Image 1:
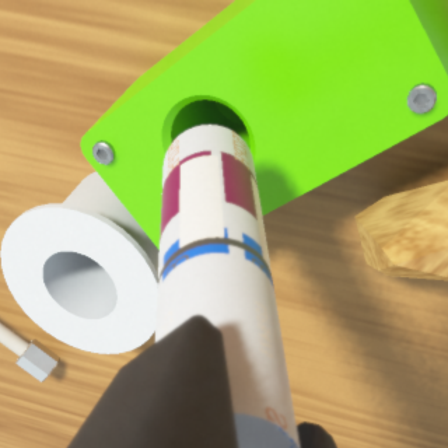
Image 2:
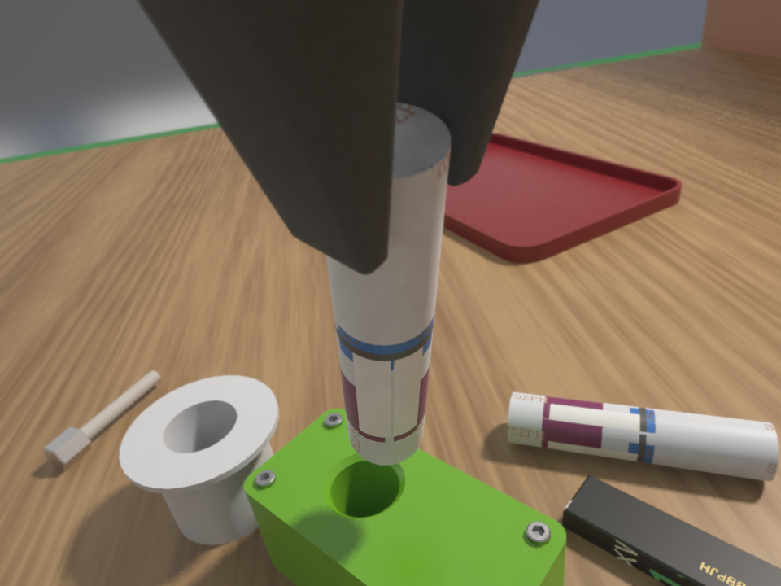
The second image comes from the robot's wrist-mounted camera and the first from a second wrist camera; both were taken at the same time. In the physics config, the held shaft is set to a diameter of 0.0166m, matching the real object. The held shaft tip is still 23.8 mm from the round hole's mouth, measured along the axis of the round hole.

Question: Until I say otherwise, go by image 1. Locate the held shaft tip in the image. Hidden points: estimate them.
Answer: (208, 170)
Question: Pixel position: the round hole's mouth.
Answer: (207, 145)
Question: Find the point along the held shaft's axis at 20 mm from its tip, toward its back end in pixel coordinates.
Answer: (211, 224)
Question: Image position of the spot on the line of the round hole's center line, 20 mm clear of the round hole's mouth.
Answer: (176, 190)
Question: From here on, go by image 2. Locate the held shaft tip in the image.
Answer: (385, 429)
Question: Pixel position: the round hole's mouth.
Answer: (364, 483)
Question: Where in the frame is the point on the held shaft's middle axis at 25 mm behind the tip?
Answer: (384, 366)
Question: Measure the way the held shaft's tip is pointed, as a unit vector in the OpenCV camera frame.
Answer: [0.00, 0.66, 0.75]
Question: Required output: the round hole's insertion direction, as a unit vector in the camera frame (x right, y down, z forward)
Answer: [0.13, 0.85, 0.50]
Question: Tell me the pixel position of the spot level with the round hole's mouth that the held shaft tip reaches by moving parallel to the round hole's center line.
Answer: (398, 500)
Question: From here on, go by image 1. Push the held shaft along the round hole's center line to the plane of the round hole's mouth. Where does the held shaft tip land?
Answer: (244, 115)
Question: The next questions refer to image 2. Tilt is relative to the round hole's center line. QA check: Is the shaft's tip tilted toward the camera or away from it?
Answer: The tip is tilted 19° away from the camera.
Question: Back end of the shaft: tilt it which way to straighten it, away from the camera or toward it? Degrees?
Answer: Away from the camera, 19°
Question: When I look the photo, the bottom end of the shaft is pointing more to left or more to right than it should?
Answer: left
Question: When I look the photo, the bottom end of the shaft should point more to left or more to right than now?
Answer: right
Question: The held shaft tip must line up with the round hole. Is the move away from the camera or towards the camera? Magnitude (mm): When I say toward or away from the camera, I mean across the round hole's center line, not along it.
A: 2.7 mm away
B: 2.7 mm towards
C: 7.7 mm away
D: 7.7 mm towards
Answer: C
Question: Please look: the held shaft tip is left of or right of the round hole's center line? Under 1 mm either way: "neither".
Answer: right
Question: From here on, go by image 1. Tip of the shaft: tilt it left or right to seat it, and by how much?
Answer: Right by 19°
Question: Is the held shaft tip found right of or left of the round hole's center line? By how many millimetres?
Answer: 7.8 mm right
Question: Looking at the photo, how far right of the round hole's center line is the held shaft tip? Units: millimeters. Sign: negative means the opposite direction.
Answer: 7.8
